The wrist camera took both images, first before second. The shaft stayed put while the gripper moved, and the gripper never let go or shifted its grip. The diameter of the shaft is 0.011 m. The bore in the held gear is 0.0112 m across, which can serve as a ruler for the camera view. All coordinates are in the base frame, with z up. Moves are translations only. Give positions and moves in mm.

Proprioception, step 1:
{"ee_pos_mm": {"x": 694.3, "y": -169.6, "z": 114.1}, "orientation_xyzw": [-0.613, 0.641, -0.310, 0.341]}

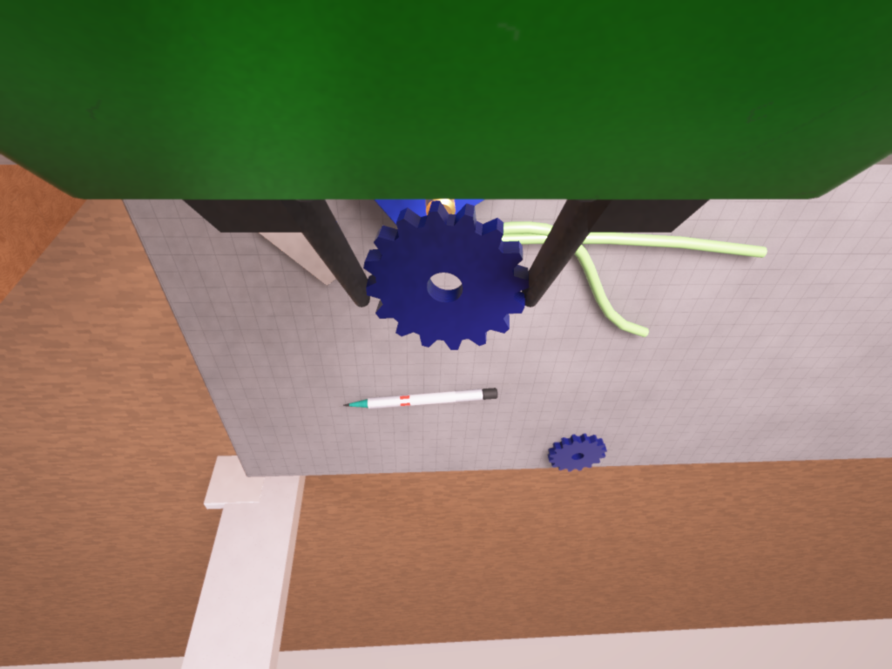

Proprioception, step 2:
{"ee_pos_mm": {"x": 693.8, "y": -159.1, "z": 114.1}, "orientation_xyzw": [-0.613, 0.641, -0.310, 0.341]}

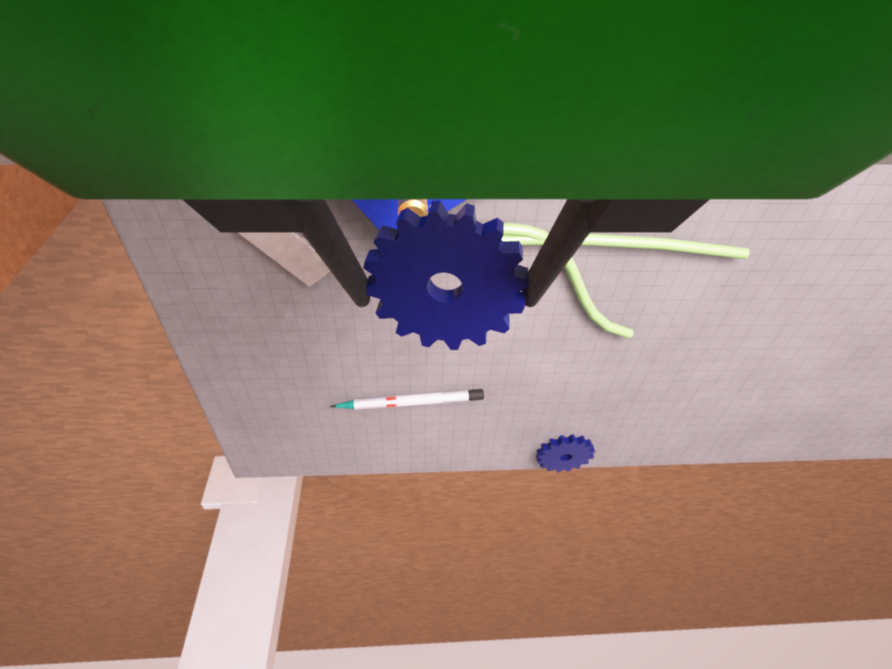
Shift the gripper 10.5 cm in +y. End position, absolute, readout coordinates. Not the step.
{"x": 693.8, "y": -54.1, "z": 114.1}
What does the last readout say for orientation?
[-0.613, 0.641, -0.310, 0.341]
